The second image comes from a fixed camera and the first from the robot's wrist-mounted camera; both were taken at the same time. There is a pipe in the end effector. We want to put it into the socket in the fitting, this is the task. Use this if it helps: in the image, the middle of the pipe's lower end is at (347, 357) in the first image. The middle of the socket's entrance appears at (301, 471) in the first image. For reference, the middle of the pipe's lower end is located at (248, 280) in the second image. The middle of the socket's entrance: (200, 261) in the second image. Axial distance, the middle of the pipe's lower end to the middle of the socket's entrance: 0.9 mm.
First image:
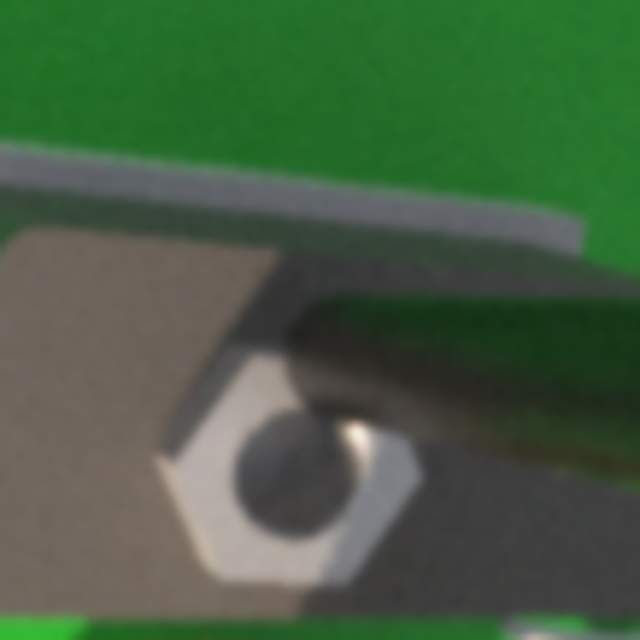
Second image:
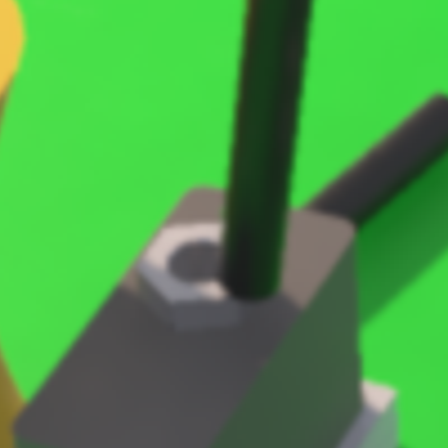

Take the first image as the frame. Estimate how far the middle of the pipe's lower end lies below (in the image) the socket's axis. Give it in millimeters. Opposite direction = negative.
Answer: -10
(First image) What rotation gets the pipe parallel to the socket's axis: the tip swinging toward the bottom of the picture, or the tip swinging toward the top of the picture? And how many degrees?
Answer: 8° up
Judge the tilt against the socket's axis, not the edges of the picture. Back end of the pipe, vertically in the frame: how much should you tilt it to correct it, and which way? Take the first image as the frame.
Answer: 8°, down
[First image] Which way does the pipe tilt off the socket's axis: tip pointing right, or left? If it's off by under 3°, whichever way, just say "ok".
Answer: ok
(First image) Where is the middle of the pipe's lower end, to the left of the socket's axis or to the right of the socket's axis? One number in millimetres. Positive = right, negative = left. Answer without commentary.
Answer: 4
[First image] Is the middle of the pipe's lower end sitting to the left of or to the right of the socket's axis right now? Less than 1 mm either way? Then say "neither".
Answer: Right
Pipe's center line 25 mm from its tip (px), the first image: (452, 370)
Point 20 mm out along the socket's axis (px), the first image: (383, 532)
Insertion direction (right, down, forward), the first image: [-0.48, -0.14, 0.87]
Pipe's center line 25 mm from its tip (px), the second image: (261, 166)
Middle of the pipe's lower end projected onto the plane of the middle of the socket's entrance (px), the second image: (249, 284)
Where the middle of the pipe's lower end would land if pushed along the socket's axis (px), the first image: (343, 355)
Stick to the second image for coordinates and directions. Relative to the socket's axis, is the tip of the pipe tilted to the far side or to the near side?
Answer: Far side
